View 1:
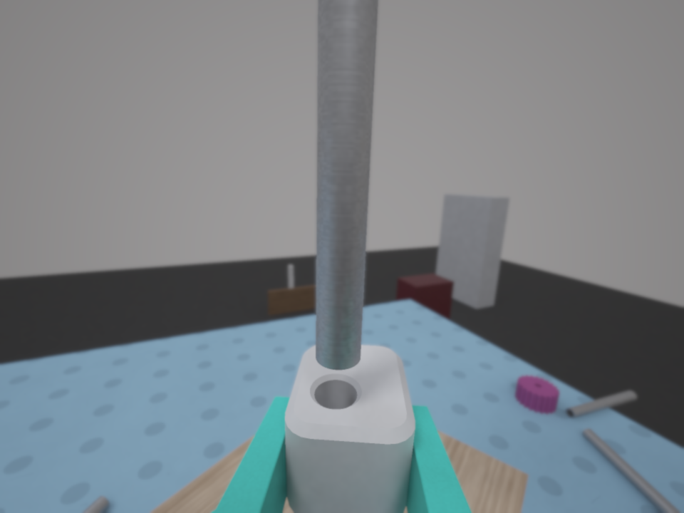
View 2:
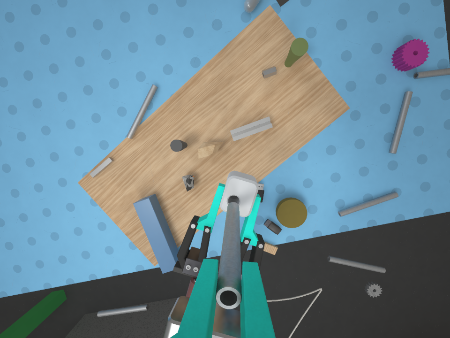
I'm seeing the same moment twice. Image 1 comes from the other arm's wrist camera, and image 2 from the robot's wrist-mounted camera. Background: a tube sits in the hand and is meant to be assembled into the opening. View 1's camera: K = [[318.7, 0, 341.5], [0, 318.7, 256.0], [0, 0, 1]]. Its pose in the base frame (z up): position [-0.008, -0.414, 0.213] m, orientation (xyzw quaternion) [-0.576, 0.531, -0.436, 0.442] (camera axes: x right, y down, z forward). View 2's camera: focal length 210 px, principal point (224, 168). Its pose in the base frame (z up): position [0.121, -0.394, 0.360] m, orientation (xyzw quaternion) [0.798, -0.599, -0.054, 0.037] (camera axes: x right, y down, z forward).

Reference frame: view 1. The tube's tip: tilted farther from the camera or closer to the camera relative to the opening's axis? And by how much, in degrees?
closer, 0.6°
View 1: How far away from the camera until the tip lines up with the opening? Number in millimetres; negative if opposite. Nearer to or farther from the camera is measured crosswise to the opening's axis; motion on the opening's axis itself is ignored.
+2.1
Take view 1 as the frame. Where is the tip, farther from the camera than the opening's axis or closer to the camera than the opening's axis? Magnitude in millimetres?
closer, 2.1 mm
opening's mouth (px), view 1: (335, 390)
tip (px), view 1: (338, 356)
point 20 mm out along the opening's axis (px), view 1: (337, 322)
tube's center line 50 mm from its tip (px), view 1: (344, 143)
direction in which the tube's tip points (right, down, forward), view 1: [-0.03, 0.96, 0.27]
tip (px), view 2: (233, 207)
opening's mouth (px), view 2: (233, 201)
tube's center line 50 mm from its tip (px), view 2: (231, 232)
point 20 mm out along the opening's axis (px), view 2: (233, 208)
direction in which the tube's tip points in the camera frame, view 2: [0.06, -0.17, 0.98]
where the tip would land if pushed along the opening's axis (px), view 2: (233, 203)
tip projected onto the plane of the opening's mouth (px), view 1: (336, 395)
